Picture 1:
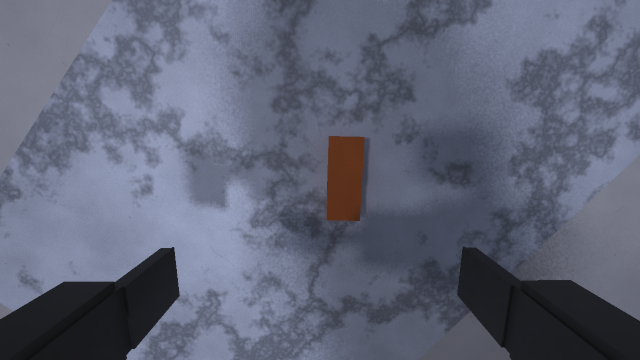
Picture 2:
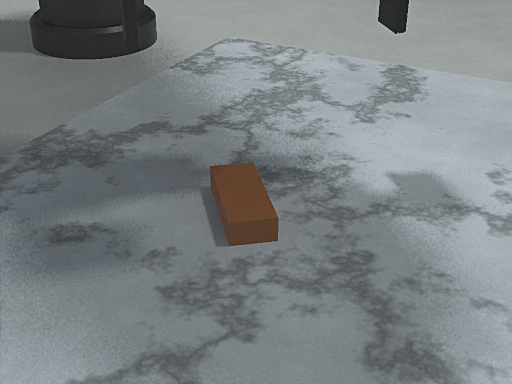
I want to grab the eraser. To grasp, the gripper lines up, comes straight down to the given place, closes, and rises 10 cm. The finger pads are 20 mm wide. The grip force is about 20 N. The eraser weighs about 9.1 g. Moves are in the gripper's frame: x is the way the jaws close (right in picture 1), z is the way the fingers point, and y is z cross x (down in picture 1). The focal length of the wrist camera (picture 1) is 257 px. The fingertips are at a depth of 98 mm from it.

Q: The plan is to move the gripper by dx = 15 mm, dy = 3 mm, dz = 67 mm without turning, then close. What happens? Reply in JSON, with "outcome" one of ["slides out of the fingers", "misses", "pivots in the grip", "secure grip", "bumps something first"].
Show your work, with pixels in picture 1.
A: Open fingertips: [257, 219] and [425, 218]
Their height above the table: 4 mm
Way in: clear.
The fingers overlap it by 7 mm from their tips.
Width at the pads: 19 mm
Once gripped, the pads press on it head-on.
Weight: about 9.1 g
Center of mass: [344, 178], 22 mm horizontally from the middle of where it's gripped
The pads can hold that.
Answer: {"outcome": "secure grip"}
